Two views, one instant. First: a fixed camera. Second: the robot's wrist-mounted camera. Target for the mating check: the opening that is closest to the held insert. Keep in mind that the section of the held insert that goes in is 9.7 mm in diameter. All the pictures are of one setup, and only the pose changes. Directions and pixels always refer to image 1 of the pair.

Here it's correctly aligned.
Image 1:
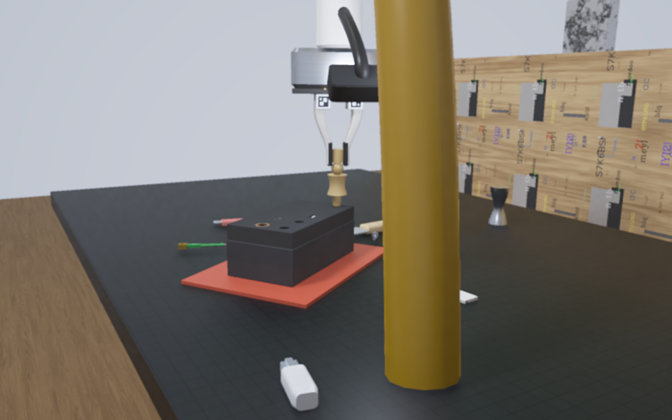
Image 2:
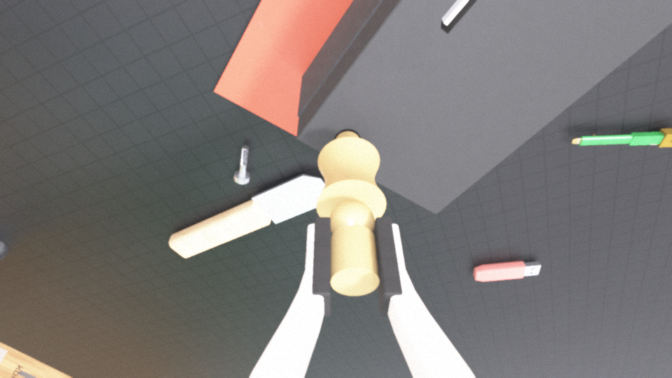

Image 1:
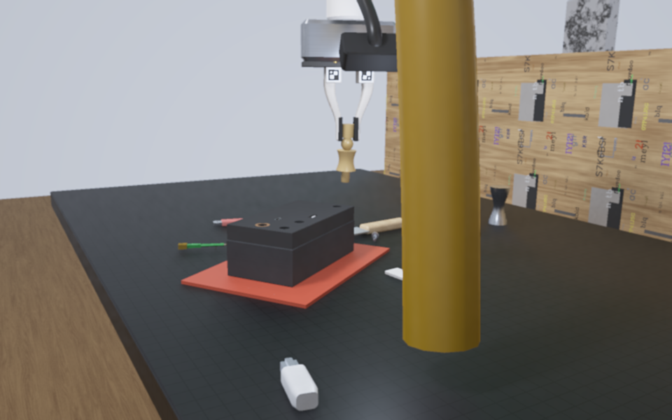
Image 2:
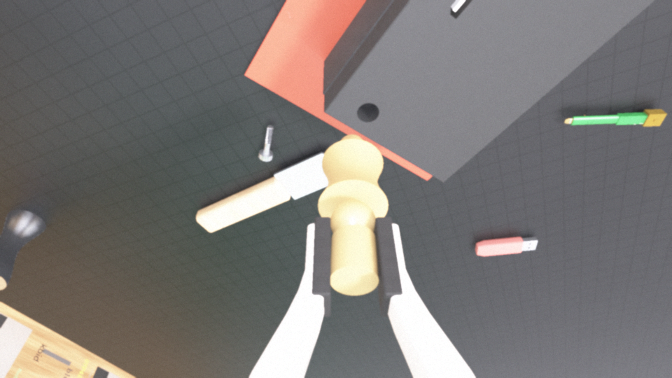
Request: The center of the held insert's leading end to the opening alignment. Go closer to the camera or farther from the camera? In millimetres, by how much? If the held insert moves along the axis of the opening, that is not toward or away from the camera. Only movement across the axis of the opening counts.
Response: Farther, 2.5 mm
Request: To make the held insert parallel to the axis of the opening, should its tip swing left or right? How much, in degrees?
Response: Right, 2 deg
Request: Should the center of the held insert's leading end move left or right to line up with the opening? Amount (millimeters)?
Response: Left, 9.4 mm
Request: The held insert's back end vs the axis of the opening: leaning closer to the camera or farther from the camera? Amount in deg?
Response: Closer, 2 deg
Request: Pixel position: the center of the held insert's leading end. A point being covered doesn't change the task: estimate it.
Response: (345,181)
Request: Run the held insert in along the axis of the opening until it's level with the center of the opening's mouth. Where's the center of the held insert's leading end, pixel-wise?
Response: (344,206)
